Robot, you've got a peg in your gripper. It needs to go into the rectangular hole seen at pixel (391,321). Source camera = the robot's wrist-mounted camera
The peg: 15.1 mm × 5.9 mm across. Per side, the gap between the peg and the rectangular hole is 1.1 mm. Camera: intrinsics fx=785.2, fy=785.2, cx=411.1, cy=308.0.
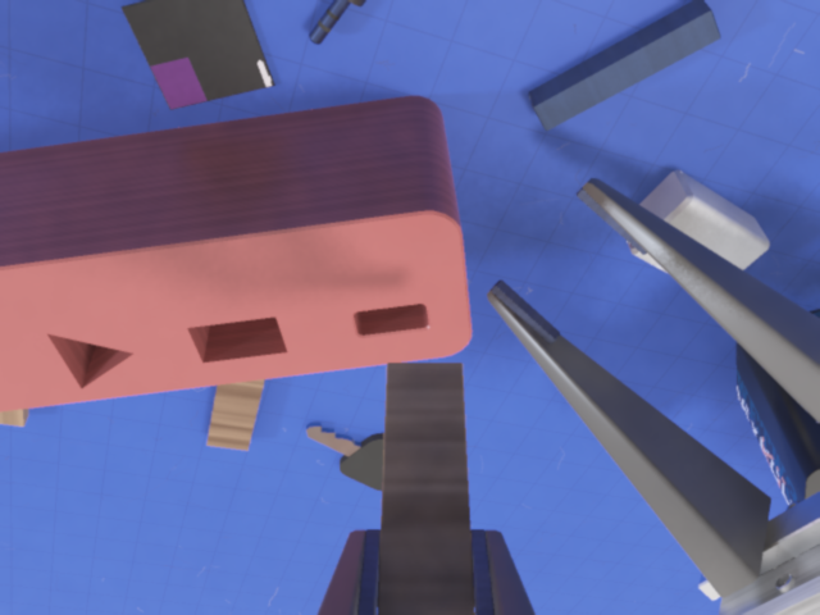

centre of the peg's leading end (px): [424, 372]
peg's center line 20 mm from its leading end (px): [425, 456]
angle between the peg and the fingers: 25.5 degrees
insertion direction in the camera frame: [-0.05, -0.68, 0.73]
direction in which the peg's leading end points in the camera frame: [0.01, -0.72, 0.69]
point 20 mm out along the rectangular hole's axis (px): [394, 385]
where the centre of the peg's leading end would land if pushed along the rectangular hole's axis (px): [416, 282]
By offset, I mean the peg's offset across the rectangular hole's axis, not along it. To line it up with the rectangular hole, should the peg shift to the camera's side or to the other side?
the other side
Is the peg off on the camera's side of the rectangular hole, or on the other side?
the camera's side
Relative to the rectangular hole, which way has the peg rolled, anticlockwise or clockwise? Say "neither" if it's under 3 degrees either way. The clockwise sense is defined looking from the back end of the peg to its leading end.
clockwise
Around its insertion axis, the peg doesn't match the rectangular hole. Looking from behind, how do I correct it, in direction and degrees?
Counter-clockwise by 6.1°
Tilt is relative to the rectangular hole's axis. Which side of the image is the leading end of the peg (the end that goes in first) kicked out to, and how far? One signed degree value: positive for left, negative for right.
-3.6°
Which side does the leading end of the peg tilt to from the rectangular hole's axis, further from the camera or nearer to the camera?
nearer
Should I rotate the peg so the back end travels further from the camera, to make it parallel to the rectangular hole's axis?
no
